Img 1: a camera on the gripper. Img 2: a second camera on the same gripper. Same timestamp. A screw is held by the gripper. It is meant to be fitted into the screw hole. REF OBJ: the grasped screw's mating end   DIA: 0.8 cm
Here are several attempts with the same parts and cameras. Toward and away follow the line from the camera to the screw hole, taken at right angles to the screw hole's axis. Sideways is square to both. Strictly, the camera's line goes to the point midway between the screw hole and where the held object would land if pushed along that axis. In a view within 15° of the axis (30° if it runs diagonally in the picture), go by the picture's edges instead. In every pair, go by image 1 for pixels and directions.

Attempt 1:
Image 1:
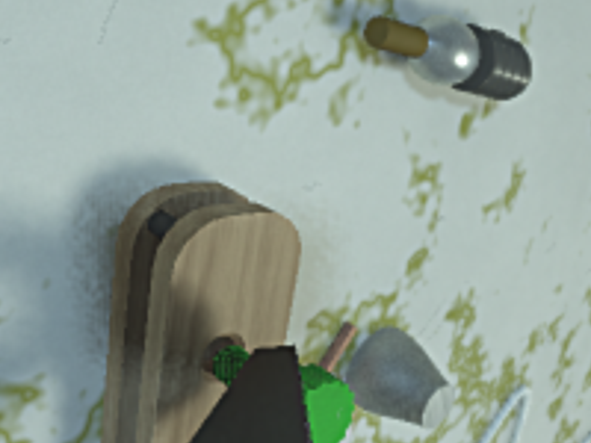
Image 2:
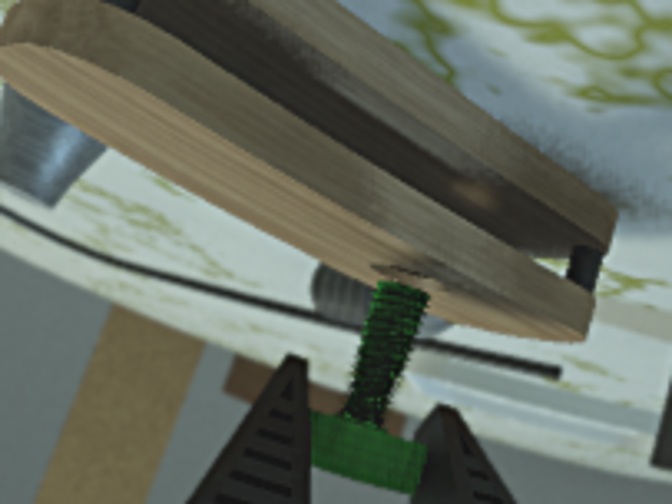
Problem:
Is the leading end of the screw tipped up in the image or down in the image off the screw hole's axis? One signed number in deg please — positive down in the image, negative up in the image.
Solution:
0.4
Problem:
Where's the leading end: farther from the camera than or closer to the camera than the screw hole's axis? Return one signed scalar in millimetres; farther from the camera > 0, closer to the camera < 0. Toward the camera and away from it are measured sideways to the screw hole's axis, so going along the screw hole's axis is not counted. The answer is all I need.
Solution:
0
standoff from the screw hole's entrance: 2 mm

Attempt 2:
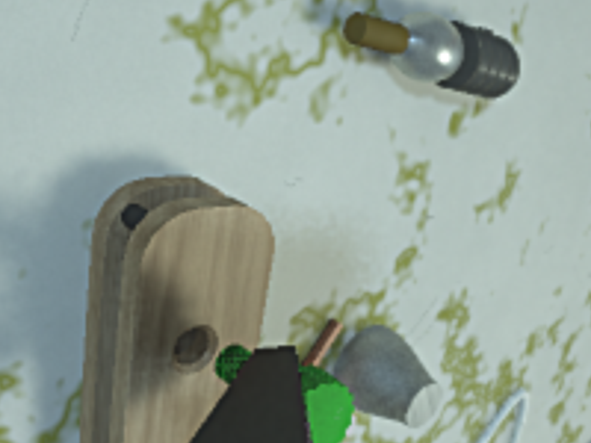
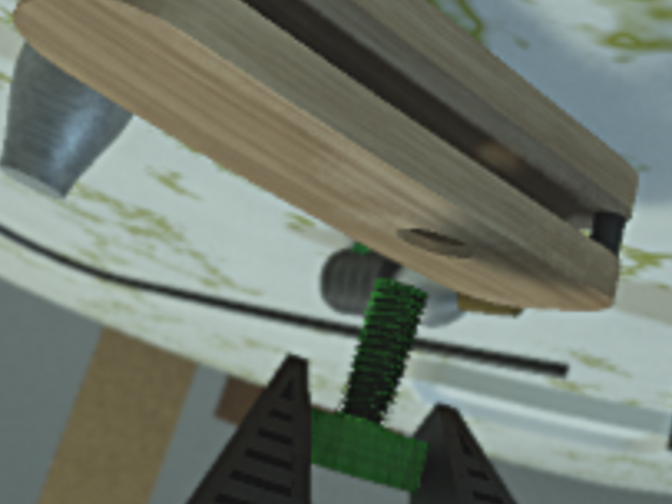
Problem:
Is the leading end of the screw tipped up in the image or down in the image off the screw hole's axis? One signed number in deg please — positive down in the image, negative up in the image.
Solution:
0.0
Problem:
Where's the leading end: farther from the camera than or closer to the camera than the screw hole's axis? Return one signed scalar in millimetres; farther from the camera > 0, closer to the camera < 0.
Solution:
3
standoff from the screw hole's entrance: 7 mm

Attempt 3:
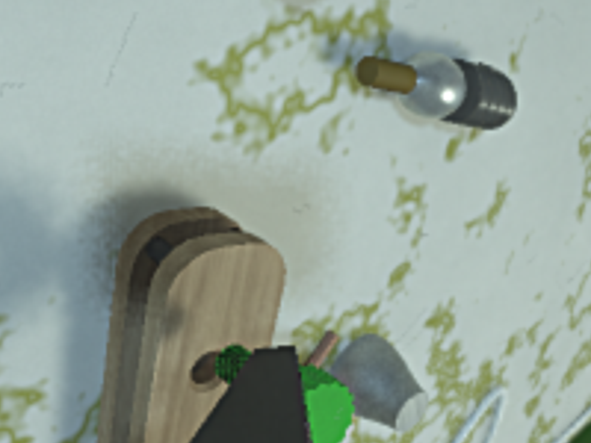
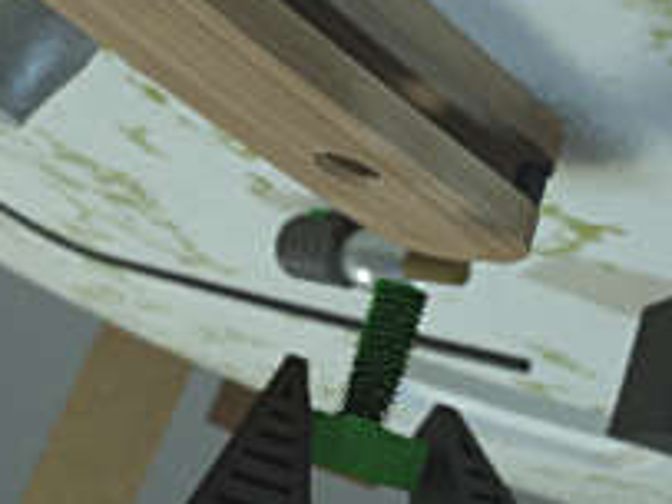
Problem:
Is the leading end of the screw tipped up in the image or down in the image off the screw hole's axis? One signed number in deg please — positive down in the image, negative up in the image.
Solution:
1.5
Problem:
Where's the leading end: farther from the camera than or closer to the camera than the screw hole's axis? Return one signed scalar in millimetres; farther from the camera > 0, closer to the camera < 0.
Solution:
-12
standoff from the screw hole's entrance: 12 mm

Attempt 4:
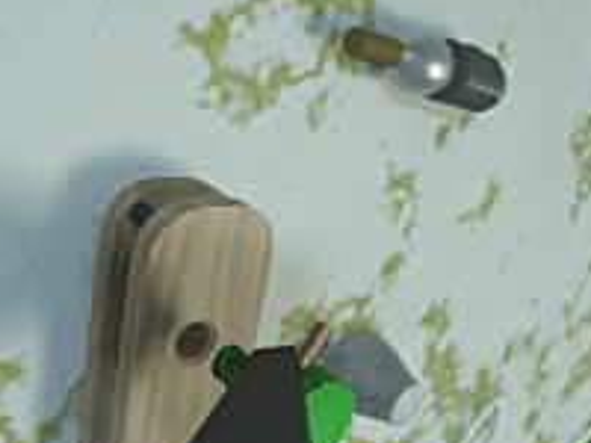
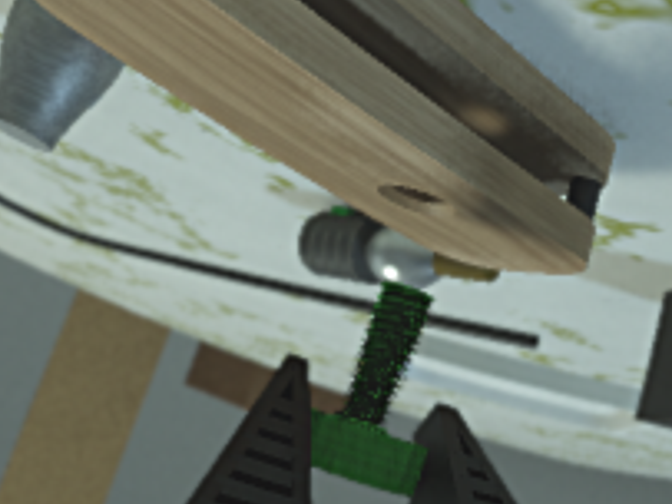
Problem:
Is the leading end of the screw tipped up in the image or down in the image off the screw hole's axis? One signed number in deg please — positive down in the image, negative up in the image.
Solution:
1.3
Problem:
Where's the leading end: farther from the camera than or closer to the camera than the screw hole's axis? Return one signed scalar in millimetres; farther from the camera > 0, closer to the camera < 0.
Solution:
-3
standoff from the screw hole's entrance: 12 mm

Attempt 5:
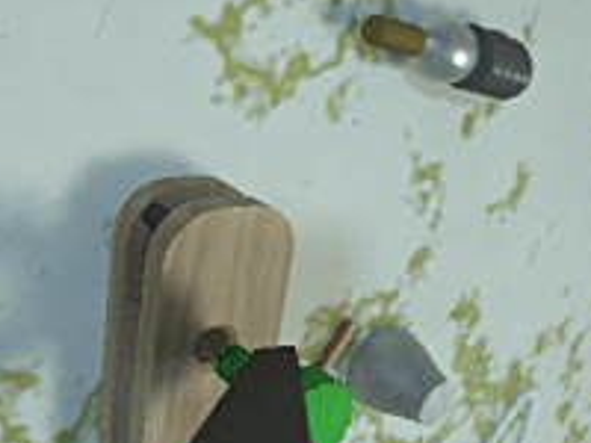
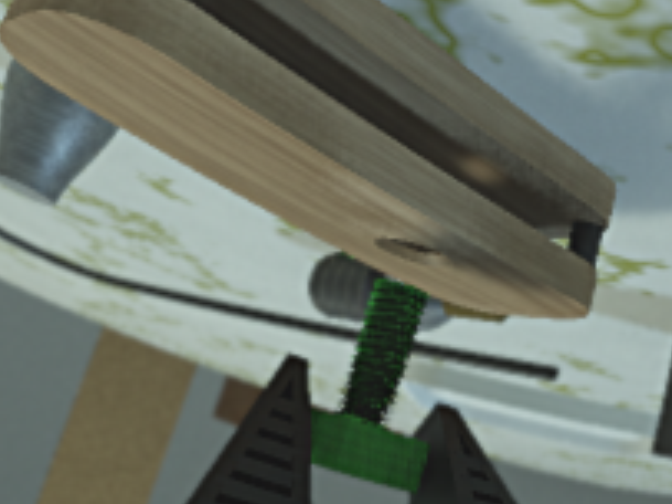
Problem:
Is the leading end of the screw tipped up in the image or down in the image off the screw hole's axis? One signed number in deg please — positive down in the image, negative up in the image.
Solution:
0.0
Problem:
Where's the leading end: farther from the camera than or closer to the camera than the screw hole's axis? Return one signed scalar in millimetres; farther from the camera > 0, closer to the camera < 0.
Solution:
0
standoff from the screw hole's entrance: 5 mm
